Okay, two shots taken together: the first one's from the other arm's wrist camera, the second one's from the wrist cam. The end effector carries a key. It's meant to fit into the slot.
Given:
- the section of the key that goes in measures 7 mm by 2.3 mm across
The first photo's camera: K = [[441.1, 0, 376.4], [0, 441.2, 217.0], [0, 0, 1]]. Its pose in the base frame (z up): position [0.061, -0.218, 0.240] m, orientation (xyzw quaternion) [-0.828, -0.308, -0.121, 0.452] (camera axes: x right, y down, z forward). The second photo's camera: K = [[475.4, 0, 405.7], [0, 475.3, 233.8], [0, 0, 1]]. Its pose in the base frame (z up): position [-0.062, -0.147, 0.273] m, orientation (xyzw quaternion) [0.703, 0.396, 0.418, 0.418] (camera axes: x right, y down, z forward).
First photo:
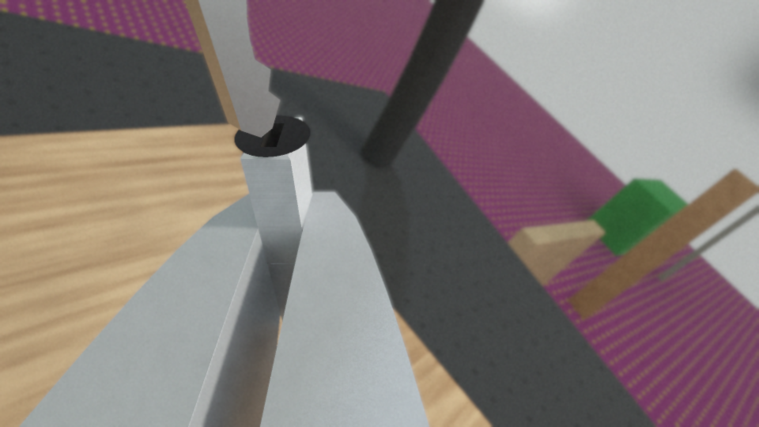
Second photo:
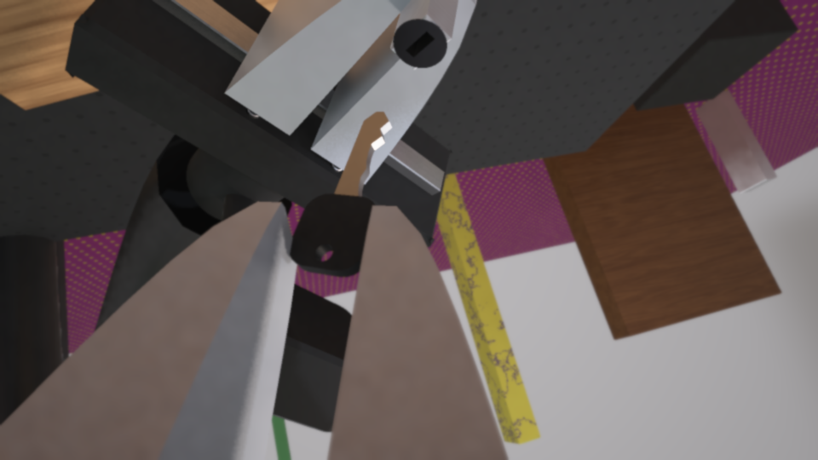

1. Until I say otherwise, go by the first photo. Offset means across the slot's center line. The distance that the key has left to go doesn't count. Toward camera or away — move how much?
15 mm away from the camera.
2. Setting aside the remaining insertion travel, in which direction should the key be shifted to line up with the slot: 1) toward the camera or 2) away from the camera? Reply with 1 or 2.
2
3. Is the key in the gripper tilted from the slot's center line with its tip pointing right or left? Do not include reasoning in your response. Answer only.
Right
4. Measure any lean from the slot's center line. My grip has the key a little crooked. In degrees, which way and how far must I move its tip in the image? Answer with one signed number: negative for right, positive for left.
3°
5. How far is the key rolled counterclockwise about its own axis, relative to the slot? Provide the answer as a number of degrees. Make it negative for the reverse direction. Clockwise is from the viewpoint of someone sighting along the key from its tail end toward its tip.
-34
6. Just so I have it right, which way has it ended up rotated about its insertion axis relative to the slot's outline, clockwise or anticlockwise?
Clockwise
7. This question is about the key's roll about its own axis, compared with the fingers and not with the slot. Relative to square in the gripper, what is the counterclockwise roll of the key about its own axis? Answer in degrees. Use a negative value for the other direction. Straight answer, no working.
16
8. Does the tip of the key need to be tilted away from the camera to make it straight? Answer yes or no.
no
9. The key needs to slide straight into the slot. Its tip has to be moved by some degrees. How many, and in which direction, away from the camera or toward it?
10 degrees, toward the camera.
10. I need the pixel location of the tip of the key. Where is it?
(260, 129)
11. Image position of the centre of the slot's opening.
(272, 135)
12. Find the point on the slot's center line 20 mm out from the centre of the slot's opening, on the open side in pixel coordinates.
(249, 12)
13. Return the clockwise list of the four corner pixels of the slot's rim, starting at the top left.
(269, 123), (284, 123), (276, 147), (260, 147)
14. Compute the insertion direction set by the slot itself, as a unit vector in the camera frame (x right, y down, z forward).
[0.00, 0.73, 0.69]
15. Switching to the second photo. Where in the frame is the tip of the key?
(381, 114)
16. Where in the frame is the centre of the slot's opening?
(420, 44)
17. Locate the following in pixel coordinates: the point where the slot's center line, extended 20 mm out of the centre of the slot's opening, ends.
(406, 100)
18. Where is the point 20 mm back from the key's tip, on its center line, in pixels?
(356, 180)
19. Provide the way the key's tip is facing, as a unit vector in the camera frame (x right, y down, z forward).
[0.27, -0.86, 0.42]
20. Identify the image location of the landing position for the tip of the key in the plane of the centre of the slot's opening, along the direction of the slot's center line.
(389, 87)
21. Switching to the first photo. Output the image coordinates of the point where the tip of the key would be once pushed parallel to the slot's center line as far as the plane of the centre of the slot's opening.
(273, 192)
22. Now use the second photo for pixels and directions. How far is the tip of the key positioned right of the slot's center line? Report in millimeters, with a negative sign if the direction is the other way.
-5
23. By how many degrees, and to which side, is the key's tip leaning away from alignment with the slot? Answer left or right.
5 degrees, right
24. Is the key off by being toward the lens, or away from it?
Away from the lens, 15 mm.
